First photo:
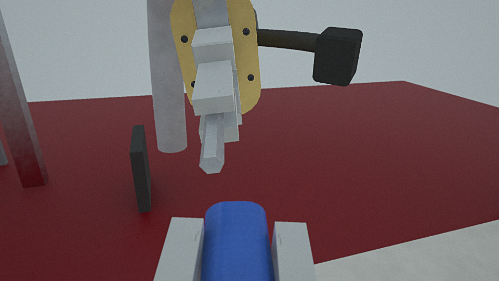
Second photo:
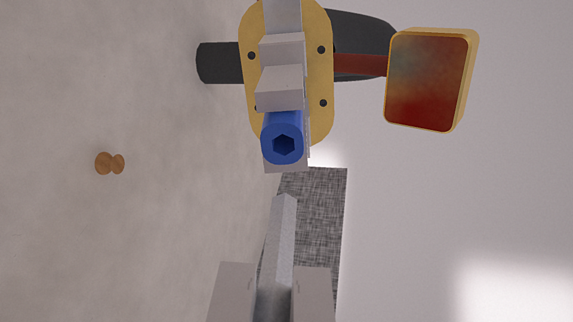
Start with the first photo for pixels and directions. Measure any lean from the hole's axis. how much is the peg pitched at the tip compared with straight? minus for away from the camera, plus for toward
+2°

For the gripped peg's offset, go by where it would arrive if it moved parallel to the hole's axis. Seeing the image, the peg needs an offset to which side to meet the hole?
The right

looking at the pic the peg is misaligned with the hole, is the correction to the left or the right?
to the right
